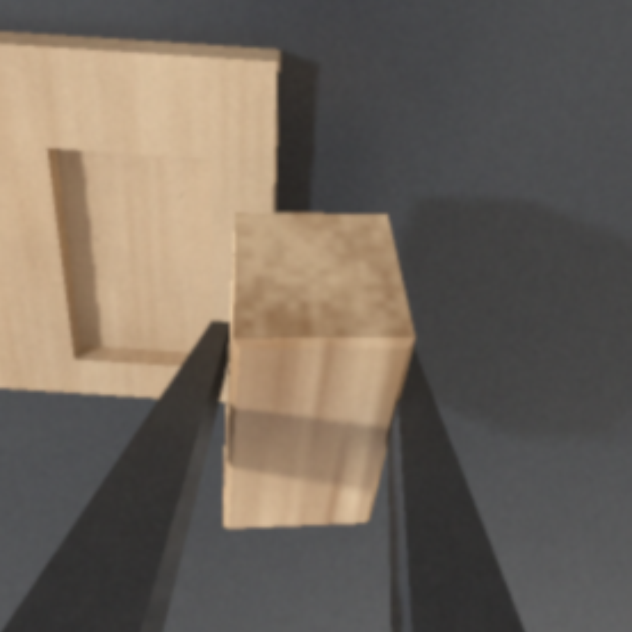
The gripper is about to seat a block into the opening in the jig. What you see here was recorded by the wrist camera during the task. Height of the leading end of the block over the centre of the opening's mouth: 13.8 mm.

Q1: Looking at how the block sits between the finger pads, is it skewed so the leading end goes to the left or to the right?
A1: Left
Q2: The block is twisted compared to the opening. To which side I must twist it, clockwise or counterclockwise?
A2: Counterclockwise
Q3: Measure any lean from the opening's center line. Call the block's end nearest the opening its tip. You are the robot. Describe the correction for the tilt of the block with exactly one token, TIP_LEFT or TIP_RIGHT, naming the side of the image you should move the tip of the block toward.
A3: TIP_RIGHT
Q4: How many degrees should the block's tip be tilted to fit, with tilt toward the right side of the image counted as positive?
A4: 8°
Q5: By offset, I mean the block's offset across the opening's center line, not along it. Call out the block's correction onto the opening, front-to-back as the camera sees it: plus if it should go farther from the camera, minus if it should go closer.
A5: +11.1 mm
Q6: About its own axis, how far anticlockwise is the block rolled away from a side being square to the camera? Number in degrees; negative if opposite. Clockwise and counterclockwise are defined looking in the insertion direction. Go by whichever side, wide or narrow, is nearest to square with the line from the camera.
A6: -8
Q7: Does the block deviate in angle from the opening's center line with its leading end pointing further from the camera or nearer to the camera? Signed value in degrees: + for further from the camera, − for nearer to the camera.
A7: -5
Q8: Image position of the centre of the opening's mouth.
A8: [137, 267]
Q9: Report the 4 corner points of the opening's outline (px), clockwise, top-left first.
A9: [46, 147], [210, 158], [213, 368], [74, 359]
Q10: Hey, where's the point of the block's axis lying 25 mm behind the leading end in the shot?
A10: [309, 435]
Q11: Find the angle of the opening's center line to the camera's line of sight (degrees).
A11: 42°
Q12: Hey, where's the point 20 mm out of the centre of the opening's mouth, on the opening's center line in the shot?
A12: [107, 340]
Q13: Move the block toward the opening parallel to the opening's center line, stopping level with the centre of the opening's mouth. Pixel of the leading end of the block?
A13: [304, 259]
